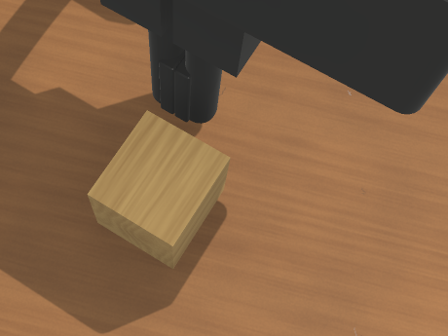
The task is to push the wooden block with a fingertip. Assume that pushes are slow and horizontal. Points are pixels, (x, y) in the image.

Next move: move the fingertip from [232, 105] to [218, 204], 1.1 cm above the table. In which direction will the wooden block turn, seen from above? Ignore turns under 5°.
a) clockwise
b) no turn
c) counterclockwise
a
